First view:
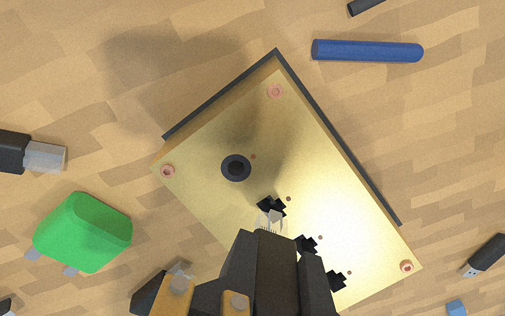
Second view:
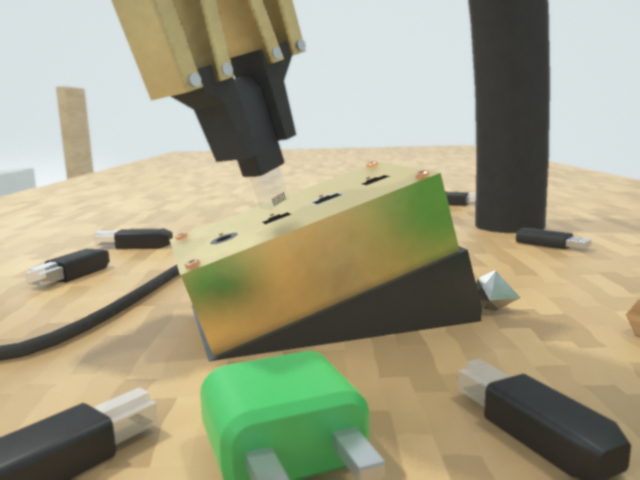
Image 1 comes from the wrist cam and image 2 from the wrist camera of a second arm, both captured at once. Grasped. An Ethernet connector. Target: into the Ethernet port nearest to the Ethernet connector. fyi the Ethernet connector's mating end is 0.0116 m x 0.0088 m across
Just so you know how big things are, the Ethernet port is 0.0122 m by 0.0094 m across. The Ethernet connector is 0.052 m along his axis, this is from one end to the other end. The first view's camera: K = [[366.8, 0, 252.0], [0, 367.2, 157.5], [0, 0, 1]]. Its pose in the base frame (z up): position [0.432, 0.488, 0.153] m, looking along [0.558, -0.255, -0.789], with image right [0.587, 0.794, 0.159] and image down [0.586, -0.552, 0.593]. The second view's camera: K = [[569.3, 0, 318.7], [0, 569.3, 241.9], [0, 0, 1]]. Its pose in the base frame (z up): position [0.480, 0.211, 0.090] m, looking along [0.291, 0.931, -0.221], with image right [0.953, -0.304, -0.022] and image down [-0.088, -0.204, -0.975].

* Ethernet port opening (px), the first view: [271, 209]
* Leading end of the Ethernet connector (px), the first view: [271, 221]
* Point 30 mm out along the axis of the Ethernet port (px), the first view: [274, 256]
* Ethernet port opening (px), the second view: [276, 218]
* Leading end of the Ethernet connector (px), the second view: [275, 204]
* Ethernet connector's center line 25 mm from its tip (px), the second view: [256, 147]
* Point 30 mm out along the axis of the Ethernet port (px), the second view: [253, 150]
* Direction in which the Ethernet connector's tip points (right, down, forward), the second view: [0.27, 0.90, 0.34]
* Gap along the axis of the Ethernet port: 6.2 mm
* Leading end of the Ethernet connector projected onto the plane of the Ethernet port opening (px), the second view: [279, 217]
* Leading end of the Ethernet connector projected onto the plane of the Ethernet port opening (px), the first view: [270, 212]
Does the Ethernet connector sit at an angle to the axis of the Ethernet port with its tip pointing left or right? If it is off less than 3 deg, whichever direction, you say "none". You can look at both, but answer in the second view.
none
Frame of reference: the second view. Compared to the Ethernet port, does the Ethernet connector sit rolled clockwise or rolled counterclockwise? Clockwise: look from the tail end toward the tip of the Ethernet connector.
Counterclockwise
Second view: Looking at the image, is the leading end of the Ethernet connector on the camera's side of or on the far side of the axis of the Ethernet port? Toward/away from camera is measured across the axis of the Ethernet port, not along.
Camera's side
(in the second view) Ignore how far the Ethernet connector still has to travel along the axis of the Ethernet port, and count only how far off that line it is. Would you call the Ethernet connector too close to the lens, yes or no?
Yes
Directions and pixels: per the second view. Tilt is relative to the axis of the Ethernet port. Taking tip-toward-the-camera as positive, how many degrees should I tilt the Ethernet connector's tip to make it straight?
3 degrees
